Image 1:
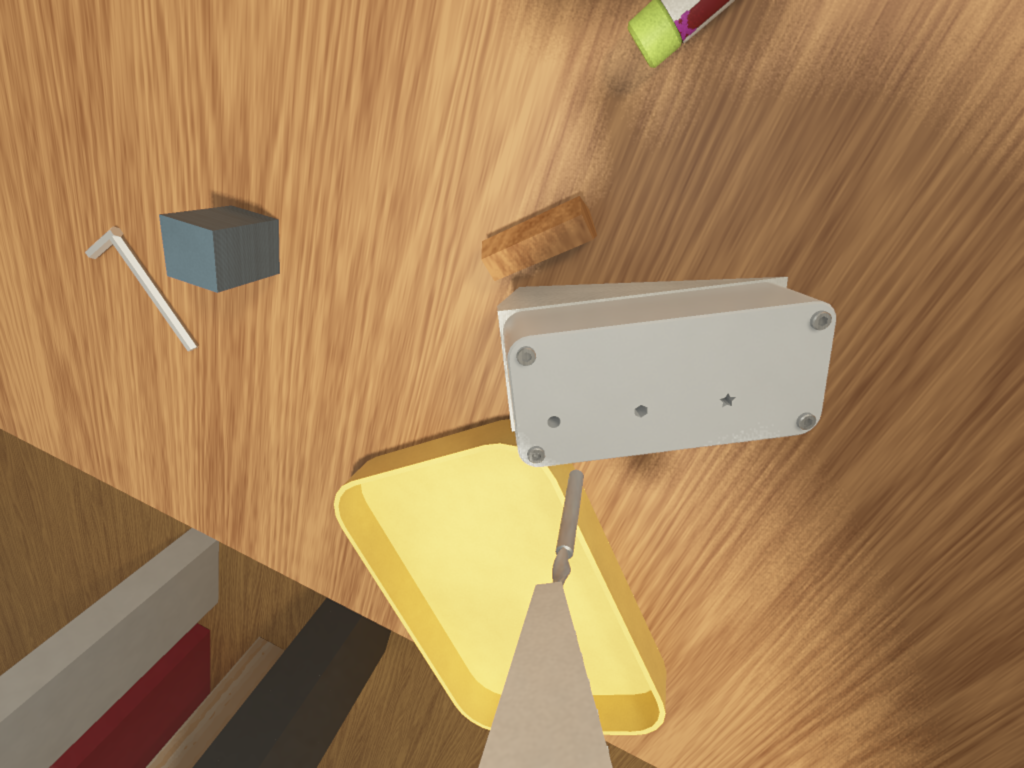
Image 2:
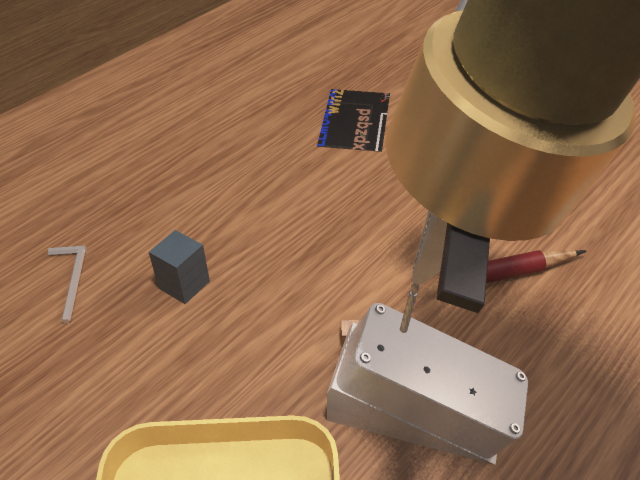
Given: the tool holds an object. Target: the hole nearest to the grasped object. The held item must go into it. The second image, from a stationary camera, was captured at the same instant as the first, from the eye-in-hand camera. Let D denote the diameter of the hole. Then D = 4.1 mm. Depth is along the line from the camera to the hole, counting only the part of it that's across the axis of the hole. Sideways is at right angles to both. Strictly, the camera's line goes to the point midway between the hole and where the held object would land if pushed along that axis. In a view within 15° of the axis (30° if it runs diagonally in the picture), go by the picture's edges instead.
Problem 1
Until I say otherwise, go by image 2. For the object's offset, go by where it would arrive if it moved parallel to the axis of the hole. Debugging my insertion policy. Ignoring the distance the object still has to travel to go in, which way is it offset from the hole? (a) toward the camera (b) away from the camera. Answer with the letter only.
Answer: a
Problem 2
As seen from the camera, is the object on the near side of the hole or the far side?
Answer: near
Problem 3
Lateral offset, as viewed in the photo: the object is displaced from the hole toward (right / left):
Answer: Right
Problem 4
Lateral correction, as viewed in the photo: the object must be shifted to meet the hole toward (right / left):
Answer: Left
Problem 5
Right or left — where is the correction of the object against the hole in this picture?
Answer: Left
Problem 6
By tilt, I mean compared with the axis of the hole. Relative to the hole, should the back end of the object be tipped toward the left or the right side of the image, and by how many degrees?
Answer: Toward the right side, 15 degrees
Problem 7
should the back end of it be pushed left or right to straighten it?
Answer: right
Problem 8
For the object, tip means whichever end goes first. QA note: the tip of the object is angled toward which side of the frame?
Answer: Right
